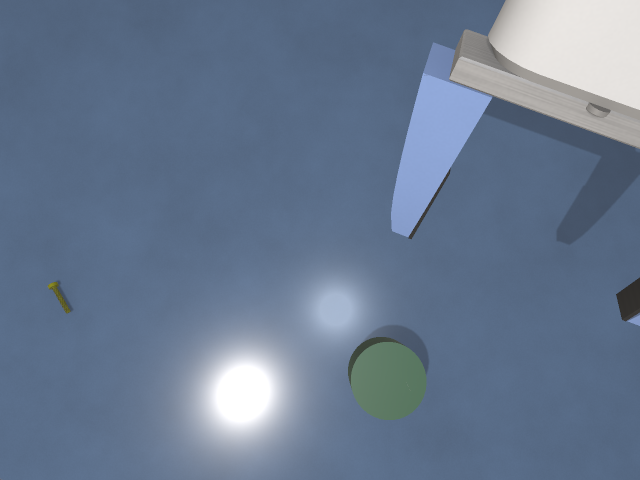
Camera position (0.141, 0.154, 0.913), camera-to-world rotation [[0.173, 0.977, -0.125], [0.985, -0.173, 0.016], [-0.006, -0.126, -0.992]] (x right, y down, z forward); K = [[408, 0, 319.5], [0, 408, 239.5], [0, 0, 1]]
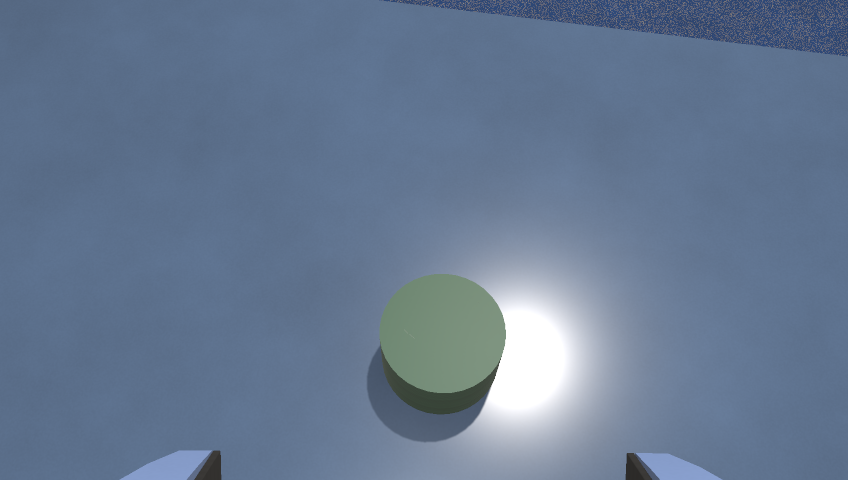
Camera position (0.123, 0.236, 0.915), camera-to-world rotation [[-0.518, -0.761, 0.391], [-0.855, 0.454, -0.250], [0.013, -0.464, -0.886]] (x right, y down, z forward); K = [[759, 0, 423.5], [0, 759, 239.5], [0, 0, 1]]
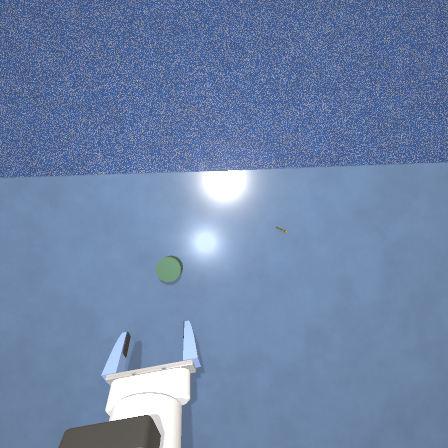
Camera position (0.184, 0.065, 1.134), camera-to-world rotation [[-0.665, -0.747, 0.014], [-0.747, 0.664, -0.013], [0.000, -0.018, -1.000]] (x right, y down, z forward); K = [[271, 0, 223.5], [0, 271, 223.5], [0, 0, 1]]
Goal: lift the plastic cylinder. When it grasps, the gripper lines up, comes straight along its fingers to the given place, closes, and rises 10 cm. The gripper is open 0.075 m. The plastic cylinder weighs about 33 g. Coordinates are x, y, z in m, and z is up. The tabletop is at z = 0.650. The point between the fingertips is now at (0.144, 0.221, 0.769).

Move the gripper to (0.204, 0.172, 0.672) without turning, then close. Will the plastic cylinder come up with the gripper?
Yes.
